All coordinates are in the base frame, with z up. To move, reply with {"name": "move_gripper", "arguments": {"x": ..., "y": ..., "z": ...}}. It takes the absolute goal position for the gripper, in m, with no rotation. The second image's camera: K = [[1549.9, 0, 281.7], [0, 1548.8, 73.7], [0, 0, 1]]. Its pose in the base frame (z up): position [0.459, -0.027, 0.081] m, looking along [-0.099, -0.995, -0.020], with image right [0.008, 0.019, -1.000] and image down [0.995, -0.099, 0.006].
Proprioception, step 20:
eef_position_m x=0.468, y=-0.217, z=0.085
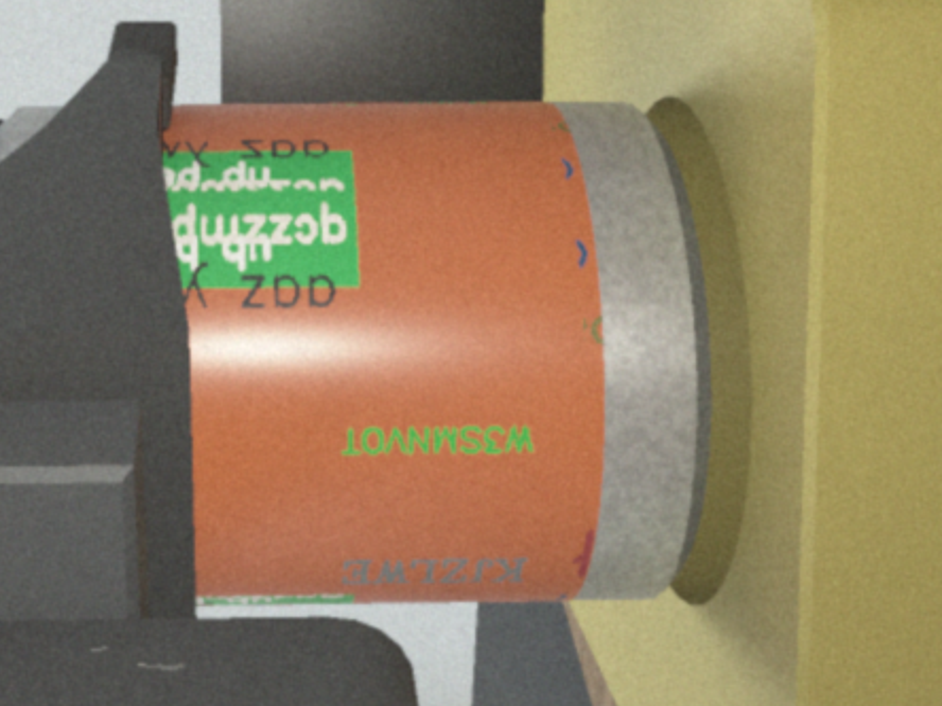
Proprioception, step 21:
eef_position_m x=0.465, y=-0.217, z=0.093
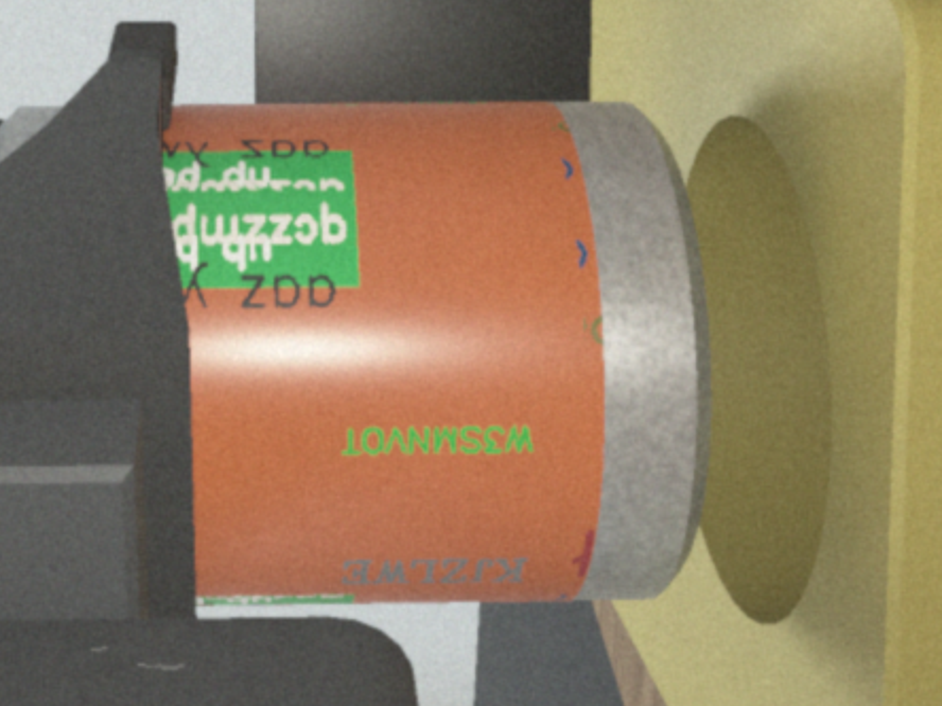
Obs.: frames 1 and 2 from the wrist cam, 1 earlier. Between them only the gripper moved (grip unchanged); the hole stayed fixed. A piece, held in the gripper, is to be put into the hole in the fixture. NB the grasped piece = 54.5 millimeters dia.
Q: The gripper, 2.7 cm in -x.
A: {"name": "move_gripper", "arguments": {"x": 0.438, "y": -0.217, "z": 0.093}}
